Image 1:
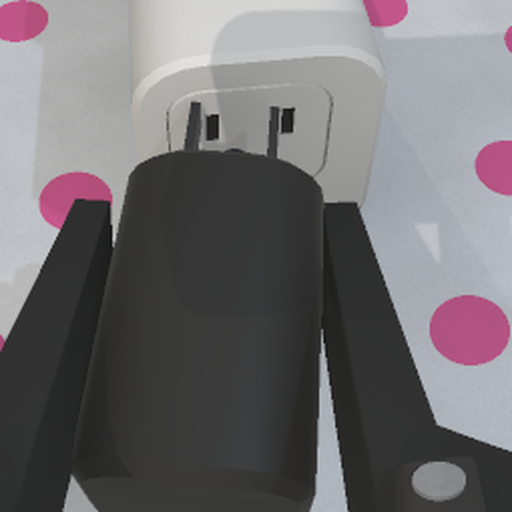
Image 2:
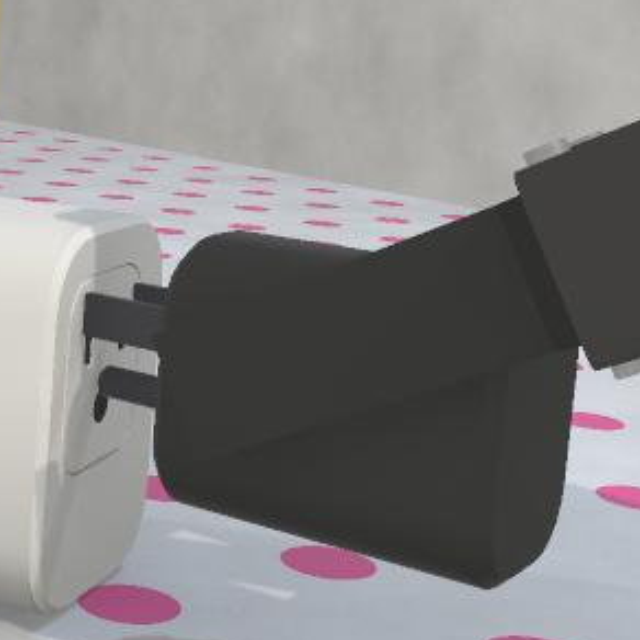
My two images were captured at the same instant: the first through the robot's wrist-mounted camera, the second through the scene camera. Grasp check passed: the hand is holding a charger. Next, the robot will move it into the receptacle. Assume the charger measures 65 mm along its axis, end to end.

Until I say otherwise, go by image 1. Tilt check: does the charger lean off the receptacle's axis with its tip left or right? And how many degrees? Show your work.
Tip at x=235, y=134
50 mm back along its center line: x=204, y=414
If it were straight, that would be at x=277, y=413
The difference has a component of 72.4 px left
At about 7.69 px/mm, that's 72.4 / 7.69 = 9.4 mm
Its rear end leans asin(9.4 / 50) = 11° that way, so its tip points right
Answer: right, 11°
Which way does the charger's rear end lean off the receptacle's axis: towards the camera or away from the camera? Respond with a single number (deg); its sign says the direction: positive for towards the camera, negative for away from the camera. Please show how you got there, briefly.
If it were straight, the charger would be seen about 52° from end-on
It's seen about 52° from end-on
Its rear end leans 52 - 52 = 0°
Answer: 0
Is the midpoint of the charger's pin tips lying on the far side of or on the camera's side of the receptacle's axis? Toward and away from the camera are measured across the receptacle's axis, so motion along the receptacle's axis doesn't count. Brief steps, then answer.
Image 1: tip at x=235, y=134, receptacle at x=249, y=142
Image 2: tip at x=107, y=341, receptacle at x=103, y=367
Let g be the gap along the axis, d the offset away from image 1's camera, and s the offset to the right in image 1
s ≈ -2.2 mm
In image 1 it looks -1.8 mm out along the axis: 0.8 g + 0.6 d + 0.01 s = -1.8
In image 2 it looks -3.8 mm across the axis (down is positive): 0.94 d - 0.34 s = -3.8
Solving: g = 1.4 mm, d = -4.8 mm
Answer: camera's side
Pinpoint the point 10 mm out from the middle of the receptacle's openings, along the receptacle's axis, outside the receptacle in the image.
x=257, y=189
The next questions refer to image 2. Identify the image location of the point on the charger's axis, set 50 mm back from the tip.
x=425, y=411
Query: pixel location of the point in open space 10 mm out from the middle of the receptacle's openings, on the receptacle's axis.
x=165, y=378
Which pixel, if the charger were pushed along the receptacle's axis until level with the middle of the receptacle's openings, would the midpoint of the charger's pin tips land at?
x=98, y=340
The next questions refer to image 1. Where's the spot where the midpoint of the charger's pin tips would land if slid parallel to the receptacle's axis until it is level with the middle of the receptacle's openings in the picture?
x=234, y=127
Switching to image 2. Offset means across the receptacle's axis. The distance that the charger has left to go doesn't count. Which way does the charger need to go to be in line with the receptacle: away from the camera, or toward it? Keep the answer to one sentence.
It needs to go away from the camera.
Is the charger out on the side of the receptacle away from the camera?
No
